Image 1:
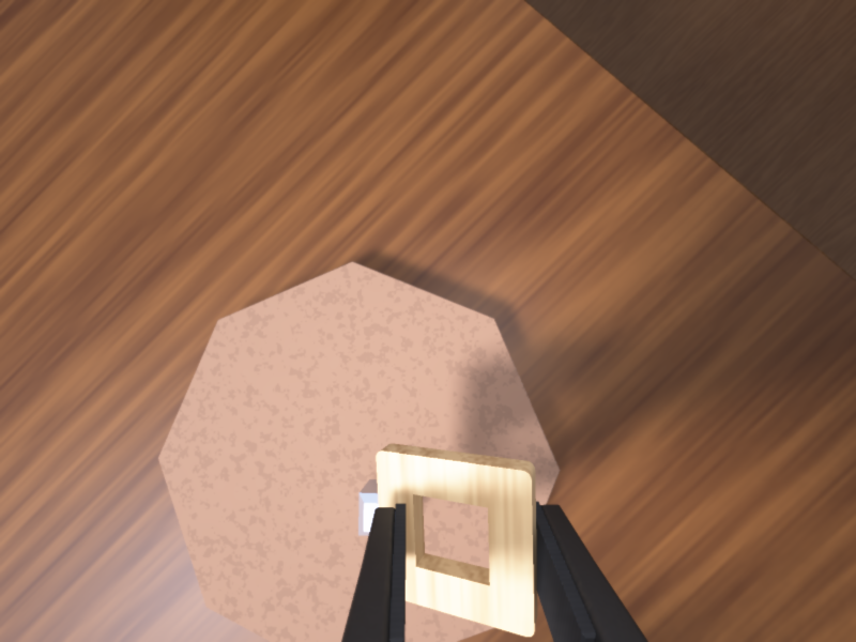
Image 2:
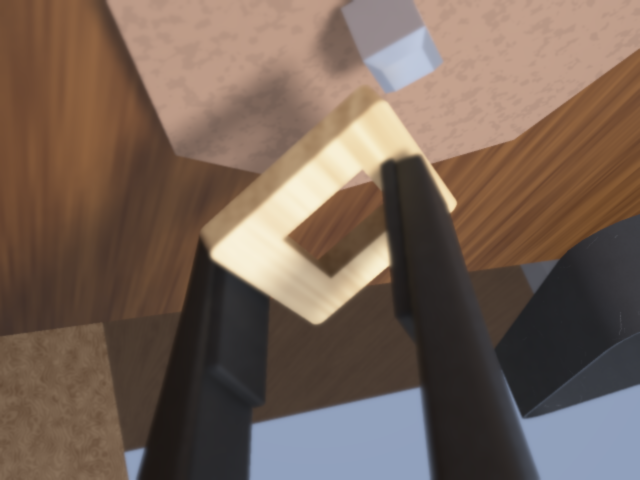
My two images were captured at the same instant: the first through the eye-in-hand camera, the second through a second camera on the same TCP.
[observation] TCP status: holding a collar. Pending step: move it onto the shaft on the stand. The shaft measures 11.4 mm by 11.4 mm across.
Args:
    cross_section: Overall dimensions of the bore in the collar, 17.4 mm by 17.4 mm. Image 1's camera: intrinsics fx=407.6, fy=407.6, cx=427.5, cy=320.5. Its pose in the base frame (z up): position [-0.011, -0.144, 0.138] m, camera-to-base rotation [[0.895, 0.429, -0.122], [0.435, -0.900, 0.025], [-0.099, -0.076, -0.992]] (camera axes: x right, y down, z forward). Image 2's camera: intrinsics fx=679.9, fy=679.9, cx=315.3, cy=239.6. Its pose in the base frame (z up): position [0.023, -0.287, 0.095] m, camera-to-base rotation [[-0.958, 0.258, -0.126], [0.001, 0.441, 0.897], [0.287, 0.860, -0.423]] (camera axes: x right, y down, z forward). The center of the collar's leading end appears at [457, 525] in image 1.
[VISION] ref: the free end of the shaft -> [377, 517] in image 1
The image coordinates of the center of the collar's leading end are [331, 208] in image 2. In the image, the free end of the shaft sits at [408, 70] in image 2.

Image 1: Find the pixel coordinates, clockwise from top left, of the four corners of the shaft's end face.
[364, 503], [390, 504], [390, 532], [363, 531]
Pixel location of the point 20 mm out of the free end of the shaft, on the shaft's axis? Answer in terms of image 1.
[357, 553]
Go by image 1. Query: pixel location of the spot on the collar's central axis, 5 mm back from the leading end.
[450, 538]
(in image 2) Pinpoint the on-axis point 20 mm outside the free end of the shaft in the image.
[452, 166]
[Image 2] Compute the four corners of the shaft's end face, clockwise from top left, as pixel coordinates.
[381, 70], [421, 47], [434, 70], [395, 91]
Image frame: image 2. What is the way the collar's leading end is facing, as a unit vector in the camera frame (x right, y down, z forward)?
[-0.46, -0.64, 0.62]
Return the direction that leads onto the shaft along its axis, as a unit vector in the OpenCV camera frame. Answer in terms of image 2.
[-0.29, -0.86, 0.42]
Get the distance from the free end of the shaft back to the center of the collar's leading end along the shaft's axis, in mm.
15
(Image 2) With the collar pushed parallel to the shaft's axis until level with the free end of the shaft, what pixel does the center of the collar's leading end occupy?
[307, 142]
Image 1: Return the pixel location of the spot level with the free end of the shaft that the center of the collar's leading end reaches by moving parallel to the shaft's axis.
[459, 502]
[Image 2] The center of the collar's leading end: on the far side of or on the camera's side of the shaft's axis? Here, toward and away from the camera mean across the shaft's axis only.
far side
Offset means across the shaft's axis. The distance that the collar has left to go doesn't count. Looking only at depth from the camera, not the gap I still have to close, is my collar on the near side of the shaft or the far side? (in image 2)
It's on the far side.
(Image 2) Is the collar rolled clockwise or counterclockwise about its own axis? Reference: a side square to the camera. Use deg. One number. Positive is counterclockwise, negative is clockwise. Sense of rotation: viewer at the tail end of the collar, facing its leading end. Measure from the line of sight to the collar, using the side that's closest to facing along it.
5
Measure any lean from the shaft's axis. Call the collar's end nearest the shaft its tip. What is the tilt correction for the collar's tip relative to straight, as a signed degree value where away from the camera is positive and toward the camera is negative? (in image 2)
-12°
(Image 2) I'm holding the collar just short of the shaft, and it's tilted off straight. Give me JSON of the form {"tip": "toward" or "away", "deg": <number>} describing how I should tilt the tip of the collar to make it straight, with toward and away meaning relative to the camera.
{"tip": "toward", "deg": 12}
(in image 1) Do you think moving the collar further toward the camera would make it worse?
Yes
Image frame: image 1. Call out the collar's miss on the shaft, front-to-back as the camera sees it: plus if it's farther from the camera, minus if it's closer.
-11 mm
